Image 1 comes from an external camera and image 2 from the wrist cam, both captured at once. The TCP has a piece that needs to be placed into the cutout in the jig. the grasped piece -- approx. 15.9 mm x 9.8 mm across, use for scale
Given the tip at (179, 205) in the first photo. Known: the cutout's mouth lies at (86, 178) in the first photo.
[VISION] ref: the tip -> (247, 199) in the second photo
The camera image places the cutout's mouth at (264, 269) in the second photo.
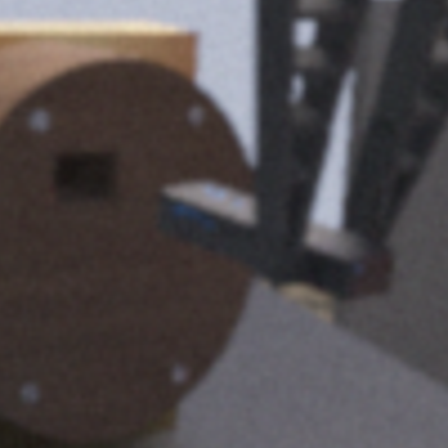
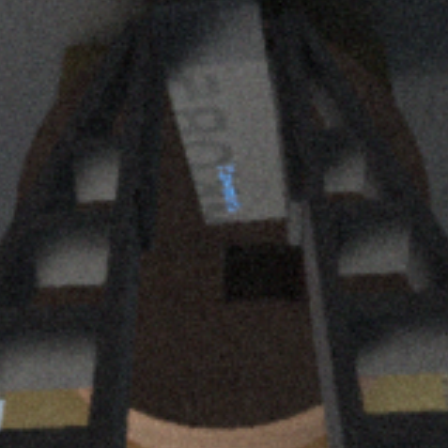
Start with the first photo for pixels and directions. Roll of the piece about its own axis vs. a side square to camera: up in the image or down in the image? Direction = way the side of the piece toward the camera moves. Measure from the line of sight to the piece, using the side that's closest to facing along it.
Down
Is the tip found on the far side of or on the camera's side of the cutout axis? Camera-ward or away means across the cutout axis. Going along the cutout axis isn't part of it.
Far side
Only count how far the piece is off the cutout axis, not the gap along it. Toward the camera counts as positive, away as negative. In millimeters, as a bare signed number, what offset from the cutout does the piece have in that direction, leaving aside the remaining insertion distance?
-4.3
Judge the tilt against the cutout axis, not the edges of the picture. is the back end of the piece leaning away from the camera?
yes
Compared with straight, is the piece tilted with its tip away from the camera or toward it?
It's tilted with its tip toward the camera.
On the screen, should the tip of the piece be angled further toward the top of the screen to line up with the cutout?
No
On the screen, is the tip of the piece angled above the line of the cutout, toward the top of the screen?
Yes
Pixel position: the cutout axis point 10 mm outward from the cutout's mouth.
(110, 184)
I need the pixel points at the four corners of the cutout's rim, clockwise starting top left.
(56, 155), (117, 152), (115, 200), (55, 204)
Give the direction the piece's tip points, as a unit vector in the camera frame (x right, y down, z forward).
[-0.73, -0.34, 0.60]
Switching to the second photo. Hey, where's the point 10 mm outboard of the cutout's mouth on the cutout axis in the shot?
(265, 252)
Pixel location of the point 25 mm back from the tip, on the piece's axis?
(231, 122)
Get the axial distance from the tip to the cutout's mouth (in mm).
32.1
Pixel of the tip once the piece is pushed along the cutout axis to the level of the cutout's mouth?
(245, 262)
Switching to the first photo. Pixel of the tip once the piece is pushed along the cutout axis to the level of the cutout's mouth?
(99, 183)
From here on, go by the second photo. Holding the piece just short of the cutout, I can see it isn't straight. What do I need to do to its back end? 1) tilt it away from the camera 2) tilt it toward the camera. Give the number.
2
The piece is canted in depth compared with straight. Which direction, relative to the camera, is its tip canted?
Toward the camera
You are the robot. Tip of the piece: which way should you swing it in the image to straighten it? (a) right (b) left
b
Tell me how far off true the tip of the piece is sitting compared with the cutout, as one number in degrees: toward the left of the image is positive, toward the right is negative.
-7°
